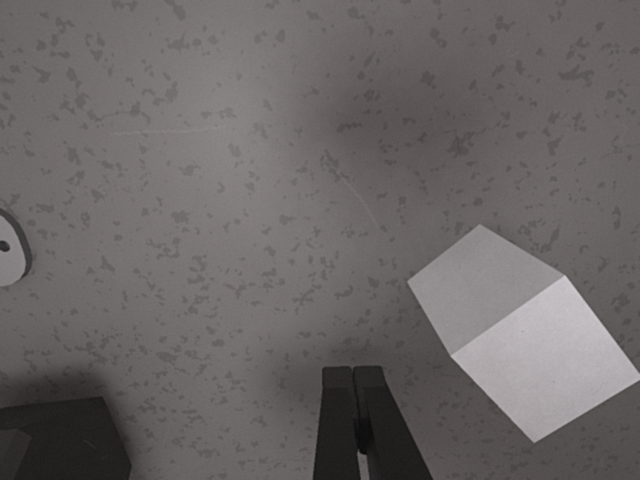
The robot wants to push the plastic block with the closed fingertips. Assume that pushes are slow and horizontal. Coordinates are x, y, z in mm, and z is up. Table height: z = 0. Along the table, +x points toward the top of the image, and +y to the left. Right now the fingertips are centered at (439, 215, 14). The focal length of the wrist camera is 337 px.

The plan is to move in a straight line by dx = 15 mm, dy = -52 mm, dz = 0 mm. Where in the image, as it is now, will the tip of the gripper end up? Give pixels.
(514, 343)

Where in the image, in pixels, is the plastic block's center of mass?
(503, 321)

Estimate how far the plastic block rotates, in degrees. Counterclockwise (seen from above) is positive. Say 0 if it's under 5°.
48
